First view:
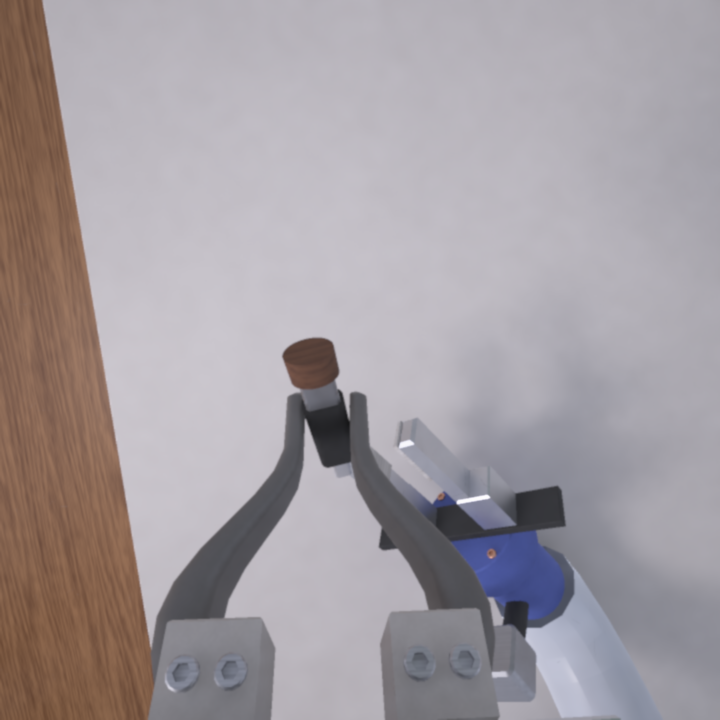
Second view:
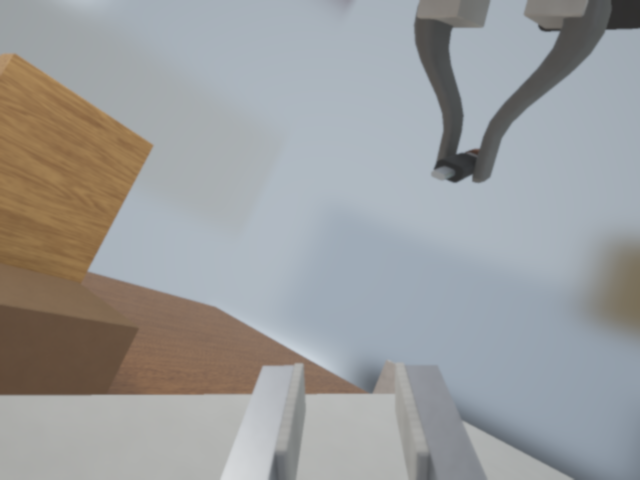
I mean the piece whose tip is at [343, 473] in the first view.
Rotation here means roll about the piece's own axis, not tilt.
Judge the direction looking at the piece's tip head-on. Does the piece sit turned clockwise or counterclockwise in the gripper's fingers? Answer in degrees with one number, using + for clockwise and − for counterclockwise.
9.9
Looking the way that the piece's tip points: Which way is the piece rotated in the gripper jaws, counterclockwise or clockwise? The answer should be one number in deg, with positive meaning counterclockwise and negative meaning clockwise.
9.9
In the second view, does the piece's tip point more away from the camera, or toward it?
Toward
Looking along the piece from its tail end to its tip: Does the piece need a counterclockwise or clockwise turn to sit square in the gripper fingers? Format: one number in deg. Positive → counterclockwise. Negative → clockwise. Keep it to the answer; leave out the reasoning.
-9.9
